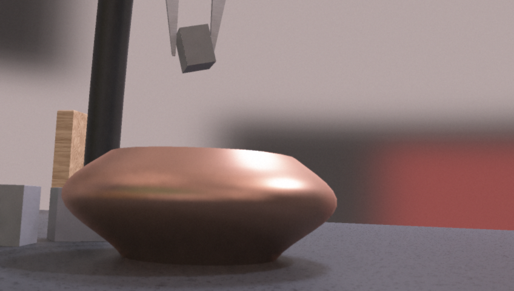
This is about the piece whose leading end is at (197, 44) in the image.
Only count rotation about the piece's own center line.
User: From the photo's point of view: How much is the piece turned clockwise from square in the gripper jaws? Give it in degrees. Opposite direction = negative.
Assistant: -15
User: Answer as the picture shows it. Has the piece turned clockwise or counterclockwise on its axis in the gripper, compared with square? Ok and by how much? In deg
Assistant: counterclockwise, 15°
